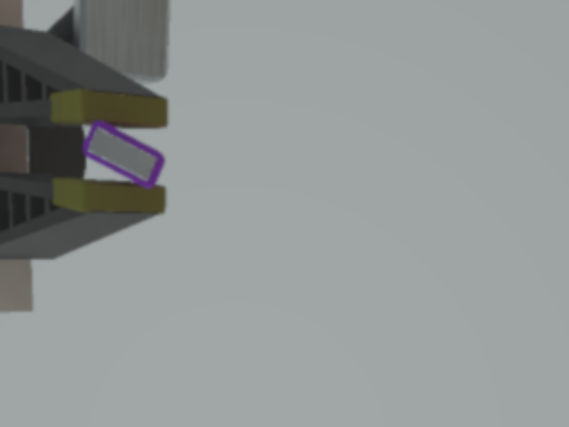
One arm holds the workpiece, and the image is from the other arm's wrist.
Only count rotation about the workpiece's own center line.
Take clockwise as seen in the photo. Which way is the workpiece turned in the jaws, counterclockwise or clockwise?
Clockwise
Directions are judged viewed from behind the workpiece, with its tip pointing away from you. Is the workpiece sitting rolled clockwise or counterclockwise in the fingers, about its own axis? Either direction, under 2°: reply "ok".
Counterclockwise
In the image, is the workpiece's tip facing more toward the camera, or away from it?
Toward
